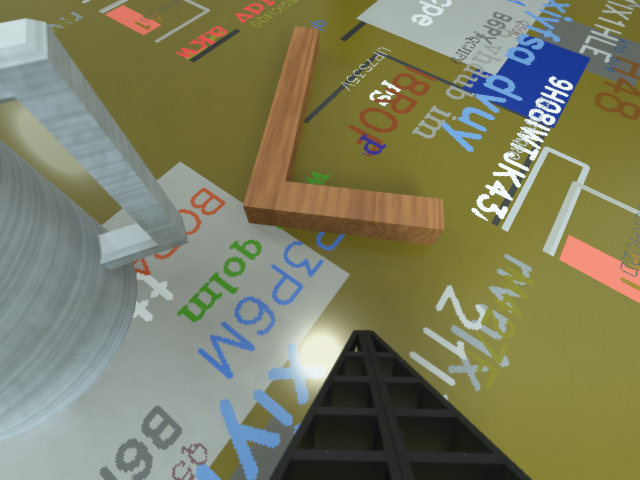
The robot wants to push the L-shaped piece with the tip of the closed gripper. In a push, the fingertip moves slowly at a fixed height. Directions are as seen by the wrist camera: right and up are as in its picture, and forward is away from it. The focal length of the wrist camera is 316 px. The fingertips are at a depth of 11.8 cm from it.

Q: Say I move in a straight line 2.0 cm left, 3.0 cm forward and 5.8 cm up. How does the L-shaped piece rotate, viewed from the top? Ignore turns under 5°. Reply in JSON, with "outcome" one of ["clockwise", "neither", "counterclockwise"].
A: {"outcome": "neither"}
